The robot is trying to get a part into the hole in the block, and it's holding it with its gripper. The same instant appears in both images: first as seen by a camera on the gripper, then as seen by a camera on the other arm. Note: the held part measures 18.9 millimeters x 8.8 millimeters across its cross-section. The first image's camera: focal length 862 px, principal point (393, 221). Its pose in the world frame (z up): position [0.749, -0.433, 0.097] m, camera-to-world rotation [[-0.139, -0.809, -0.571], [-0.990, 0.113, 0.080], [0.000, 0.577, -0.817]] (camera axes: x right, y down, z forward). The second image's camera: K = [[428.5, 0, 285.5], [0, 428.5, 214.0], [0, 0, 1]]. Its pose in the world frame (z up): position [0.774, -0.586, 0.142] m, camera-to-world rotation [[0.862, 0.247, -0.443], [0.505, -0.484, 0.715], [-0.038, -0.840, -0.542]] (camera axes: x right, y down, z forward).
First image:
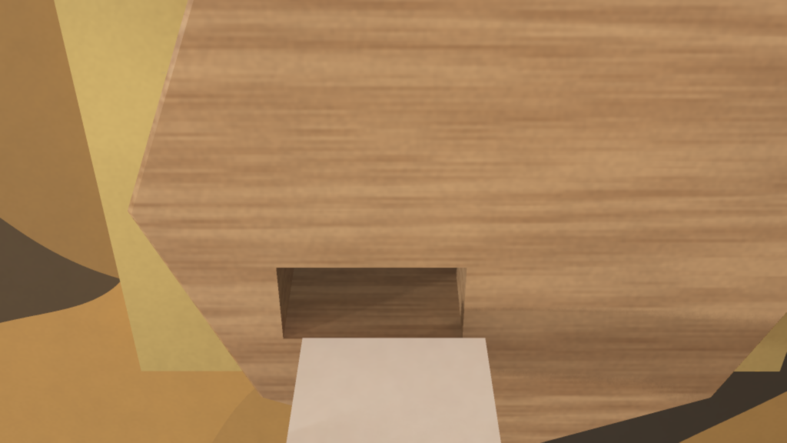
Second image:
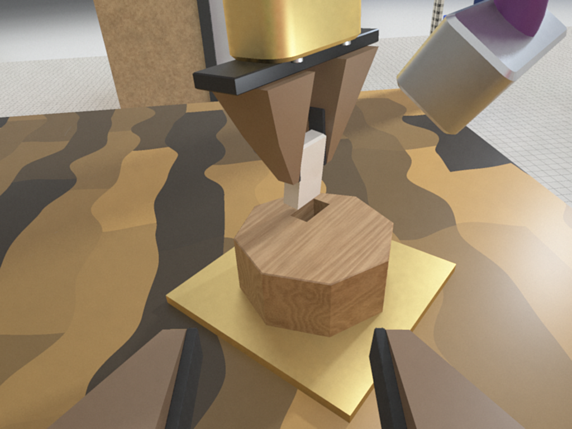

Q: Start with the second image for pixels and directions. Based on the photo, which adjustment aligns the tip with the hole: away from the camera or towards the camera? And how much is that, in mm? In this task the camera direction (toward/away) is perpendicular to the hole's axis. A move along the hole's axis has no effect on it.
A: 0.2 mm towards
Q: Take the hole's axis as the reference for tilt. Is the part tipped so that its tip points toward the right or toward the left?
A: Its tip points toward the left.
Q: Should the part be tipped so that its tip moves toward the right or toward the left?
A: Its tip should move toward the right.
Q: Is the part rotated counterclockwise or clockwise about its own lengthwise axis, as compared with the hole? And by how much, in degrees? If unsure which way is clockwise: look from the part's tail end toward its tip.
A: 0 degrees
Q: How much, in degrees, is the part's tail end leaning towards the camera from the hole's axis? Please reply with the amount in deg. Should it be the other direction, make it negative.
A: 4
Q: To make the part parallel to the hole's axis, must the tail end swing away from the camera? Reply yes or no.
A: yes
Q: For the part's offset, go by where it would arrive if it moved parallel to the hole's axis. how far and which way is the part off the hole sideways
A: 4.3 mm left
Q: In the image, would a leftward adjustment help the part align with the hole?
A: No
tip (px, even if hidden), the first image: (393, 364)
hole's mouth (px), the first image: (372, 304)
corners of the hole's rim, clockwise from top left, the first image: (276, 267), (466, 267), (462, 338), (283, 338)
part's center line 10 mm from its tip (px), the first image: (393, 429)
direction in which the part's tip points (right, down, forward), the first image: [0.00, -0.49, 0.87]
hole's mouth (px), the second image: (310, 209)
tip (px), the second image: (301, 200)
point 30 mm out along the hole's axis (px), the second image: (310, 156)
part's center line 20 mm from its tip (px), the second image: (304, 165)
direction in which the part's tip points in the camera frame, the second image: [-0.04, 0.80, 0.59]
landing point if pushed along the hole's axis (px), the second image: (302, 209)
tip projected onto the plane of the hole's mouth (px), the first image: (393, 328)
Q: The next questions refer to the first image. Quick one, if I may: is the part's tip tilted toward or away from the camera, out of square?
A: Away
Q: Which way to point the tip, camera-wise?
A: Toward the camera.
